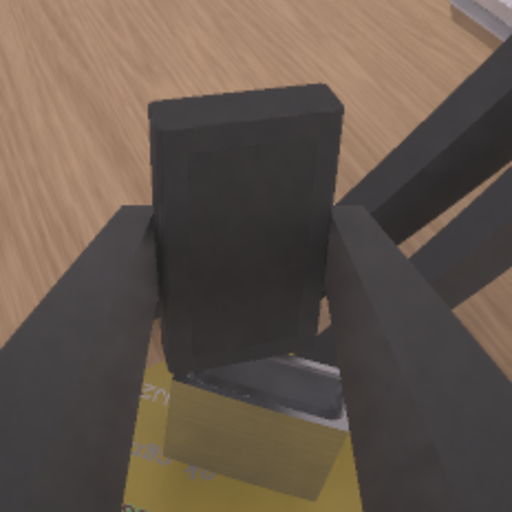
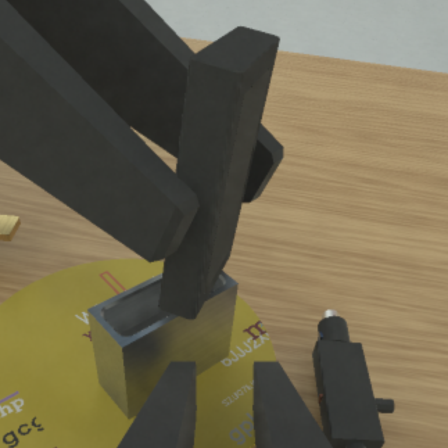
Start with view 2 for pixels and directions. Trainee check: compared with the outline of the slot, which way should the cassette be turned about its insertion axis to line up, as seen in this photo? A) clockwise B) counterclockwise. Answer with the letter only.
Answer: A
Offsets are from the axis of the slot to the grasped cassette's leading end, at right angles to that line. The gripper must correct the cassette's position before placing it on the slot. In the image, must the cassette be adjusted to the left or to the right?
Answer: To the left
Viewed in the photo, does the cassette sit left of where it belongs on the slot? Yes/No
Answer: No
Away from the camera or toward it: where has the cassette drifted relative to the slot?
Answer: Away from it
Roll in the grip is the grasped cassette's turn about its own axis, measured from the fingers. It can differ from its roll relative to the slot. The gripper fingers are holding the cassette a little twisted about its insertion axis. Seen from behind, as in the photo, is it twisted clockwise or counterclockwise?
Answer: Counterclockwise
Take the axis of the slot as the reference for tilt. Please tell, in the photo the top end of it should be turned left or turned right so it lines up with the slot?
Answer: left
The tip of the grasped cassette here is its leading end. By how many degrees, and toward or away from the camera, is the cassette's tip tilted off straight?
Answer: 4 degrees, toward the camera.
